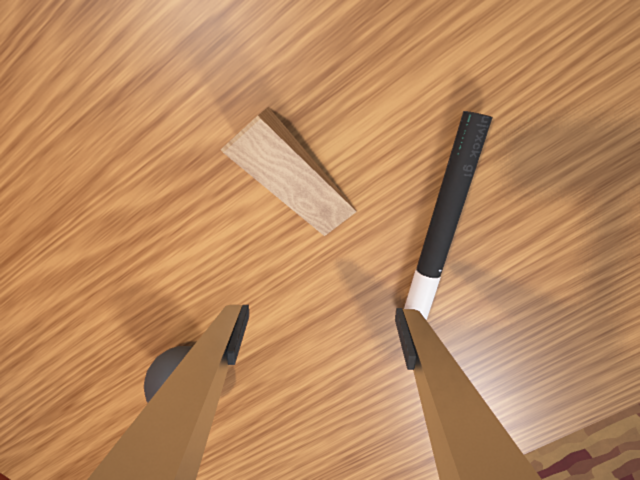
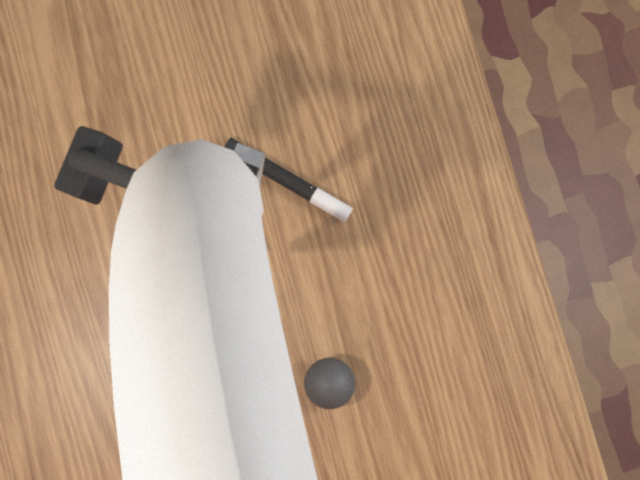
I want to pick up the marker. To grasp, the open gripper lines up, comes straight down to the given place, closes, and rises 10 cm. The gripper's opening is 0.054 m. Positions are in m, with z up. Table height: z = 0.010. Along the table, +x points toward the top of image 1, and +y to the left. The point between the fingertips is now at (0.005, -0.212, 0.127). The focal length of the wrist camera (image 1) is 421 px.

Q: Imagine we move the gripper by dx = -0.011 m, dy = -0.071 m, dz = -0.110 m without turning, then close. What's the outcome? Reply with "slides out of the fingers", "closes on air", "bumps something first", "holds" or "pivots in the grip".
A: holds
